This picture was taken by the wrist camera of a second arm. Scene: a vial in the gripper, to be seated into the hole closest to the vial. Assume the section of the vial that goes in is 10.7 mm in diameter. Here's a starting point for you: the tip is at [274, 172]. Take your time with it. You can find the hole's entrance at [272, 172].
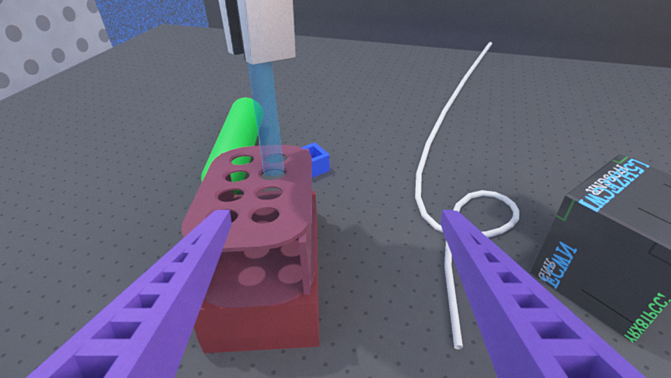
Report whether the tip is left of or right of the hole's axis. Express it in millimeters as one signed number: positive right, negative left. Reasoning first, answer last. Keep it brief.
Tip at [274, 172], hole at [272, 172]
Gap along the axis ≈ 0.2 mm
Pushed straight in, it lands at [274, 172]
Its miss has a component of 1.5 px right
Scale that way ≈ 1.9 px/mm
Offset = 1.5 / 1.9 = 0.8 mm
Answer: 0.8

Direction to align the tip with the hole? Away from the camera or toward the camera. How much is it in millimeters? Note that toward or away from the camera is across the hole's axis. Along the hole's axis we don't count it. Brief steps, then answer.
Tip at [274, 172], hole at [272, 172]
Gap along the axis ≈ 0.2 mm
Pushed straight in, it lands at [274, 172]
Its miss has a component of 0.3 px away from the camera
Scale that way ≈ 0.89 px/mm
Offset = 0.3 / 0.89 = 0.3 mm
Answer: Toward, 0.3 mm
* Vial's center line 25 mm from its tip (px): [268, 128]
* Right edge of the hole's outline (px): [284, 171]
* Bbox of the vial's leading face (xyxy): [264, 167, 283, 176]
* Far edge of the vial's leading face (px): [273, 167]
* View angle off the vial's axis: 62 deg
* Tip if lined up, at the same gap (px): [272, 172]
